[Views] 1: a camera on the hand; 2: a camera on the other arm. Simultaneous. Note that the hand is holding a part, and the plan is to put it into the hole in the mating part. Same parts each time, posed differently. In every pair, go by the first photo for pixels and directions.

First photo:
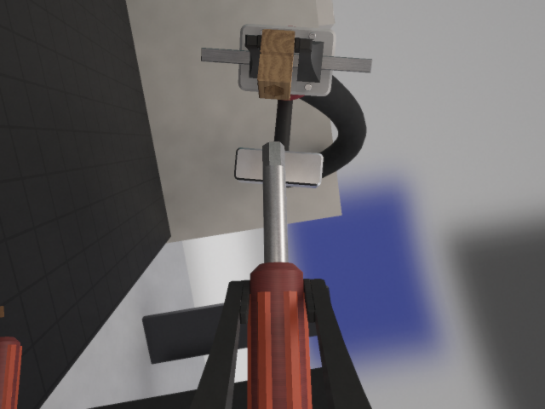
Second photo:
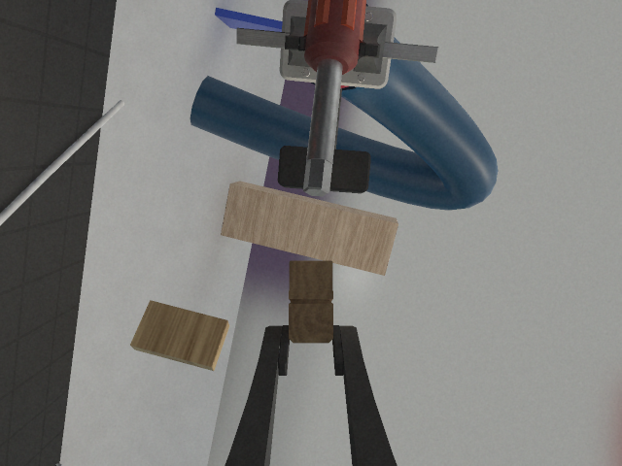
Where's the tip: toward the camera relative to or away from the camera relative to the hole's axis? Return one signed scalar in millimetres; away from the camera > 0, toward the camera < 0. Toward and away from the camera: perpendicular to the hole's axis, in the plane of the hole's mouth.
0.5
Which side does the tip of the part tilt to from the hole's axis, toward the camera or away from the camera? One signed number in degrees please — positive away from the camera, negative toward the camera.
2
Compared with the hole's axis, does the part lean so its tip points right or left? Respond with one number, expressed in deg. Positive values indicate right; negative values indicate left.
-6
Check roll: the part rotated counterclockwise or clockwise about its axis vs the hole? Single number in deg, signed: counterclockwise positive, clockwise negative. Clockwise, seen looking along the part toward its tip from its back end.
23
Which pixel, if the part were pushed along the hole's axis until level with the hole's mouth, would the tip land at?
(278, 91)
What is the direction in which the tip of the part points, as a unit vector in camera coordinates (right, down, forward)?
[-0.02, -0.96, 0.29]

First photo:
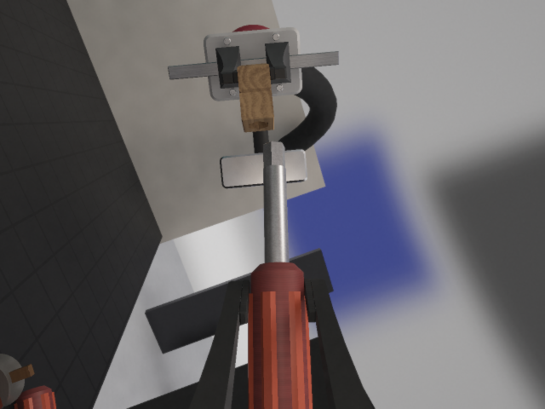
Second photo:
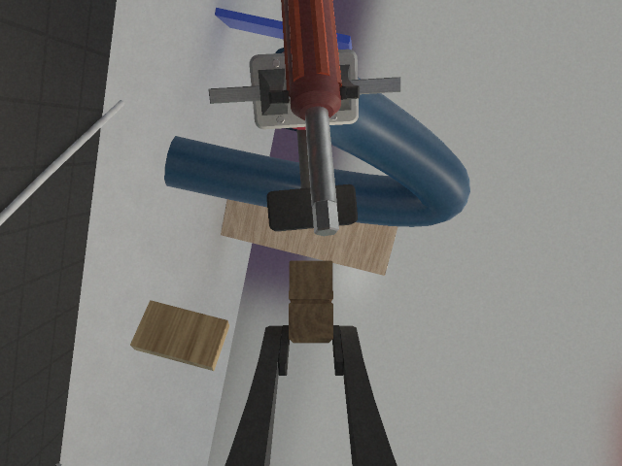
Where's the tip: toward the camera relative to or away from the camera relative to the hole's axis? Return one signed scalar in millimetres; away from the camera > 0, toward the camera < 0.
-7.9
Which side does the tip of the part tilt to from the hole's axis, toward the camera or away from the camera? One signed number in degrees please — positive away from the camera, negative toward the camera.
7
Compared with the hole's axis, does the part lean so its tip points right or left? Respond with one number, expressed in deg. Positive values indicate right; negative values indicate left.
4
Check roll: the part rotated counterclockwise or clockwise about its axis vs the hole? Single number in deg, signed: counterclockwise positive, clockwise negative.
13
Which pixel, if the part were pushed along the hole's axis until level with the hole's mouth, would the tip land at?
(271, 116)
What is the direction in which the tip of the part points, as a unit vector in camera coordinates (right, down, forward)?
[-0.02, -0.96, 0.29]

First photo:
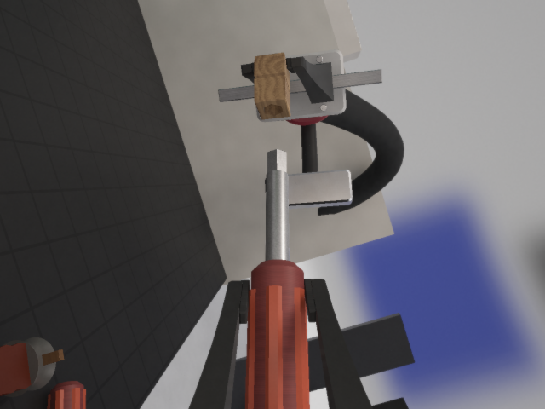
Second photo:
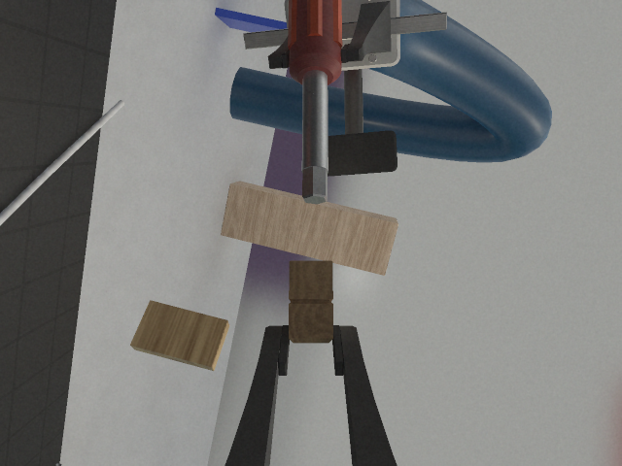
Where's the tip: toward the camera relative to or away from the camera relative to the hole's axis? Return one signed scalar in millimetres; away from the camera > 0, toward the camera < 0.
-0.2
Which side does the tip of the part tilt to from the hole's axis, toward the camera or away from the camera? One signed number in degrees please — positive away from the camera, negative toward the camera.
6
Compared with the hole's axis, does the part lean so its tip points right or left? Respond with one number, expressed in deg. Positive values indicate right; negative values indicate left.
1
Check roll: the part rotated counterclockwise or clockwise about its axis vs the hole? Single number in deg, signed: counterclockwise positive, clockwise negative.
-10
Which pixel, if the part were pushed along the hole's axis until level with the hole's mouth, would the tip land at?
(276, 109)
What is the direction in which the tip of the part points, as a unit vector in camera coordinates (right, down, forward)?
[0.00, -0.91, 0.42]

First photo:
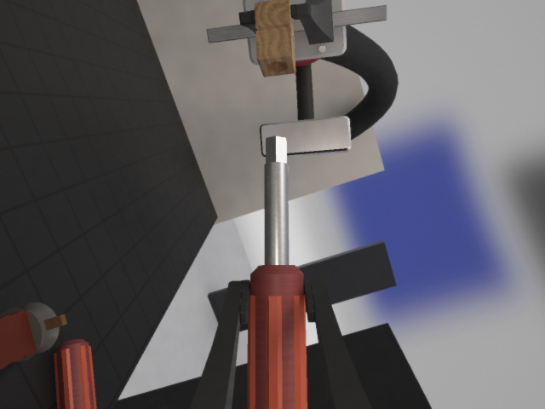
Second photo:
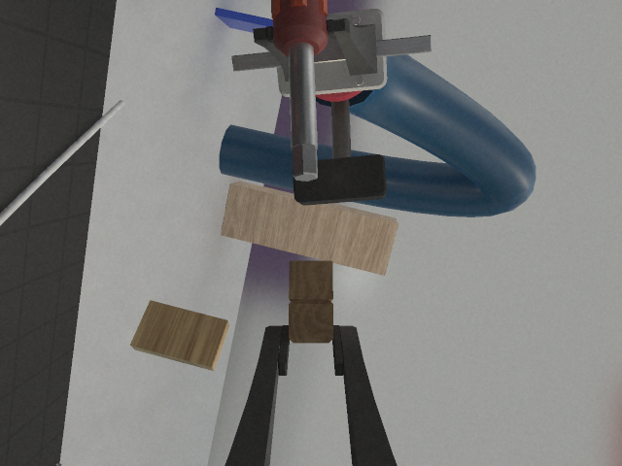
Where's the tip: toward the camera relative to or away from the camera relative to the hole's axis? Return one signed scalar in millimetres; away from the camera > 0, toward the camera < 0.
0.7
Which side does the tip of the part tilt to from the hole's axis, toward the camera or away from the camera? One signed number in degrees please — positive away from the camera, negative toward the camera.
0
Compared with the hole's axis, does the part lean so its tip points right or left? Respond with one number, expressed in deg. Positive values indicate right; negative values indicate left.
2
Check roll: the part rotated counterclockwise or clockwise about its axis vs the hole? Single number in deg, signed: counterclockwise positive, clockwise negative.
-8
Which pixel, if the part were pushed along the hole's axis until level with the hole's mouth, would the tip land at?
(272, 68)
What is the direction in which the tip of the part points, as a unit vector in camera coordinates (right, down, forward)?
[-0.01, -0.99, 0.16]

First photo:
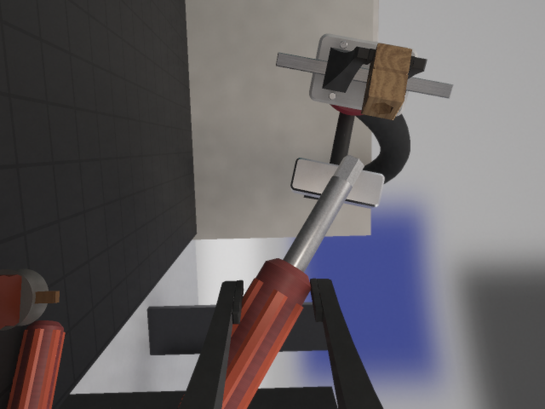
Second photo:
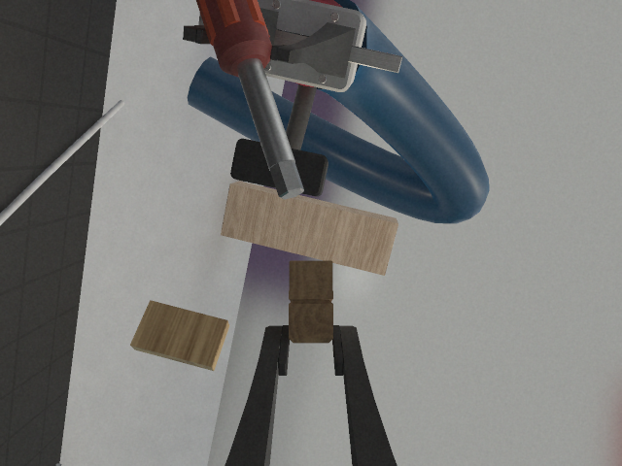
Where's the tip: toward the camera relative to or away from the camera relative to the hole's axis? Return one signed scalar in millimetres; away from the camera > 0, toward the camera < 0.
3.4
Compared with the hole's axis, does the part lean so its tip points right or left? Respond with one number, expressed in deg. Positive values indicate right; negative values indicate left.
18
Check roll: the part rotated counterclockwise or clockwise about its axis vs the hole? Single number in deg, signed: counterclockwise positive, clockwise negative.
-15
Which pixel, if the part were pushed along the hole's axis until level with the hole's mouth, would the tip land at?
(363, 111)
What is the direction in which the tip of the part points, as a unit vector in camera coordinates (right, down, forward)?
[0.51, -0.83, 0.20]

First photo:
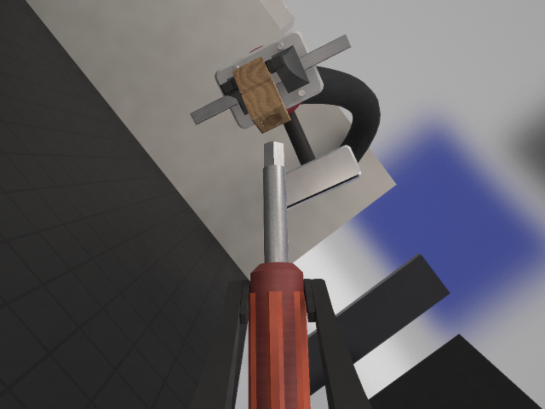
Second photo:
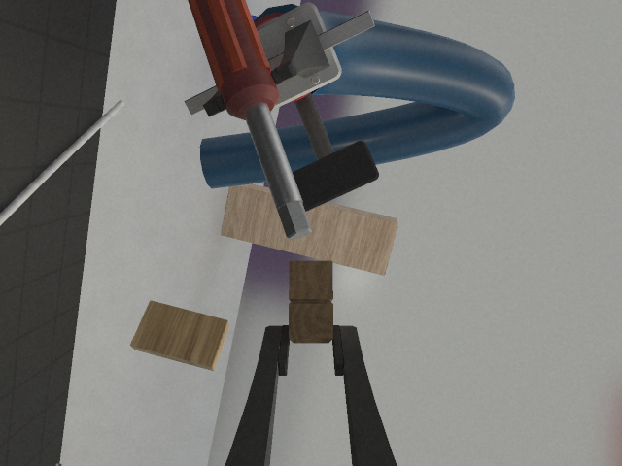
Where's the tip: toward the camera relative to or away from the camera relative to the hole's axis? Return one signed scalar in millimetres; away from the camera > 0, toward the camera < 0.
2.7
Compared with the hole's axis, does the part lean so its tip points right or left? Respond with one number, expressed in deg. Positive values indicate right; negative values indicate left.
19
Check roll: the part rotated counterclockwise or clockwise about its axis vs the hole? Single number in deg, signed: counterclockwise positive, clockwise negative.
-15
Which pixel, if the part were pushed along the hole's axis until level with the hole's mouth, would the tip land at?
(265, 126)
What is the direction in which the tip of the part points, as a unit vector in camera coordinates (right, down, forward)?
[-0.02, -0.96, 0.29]
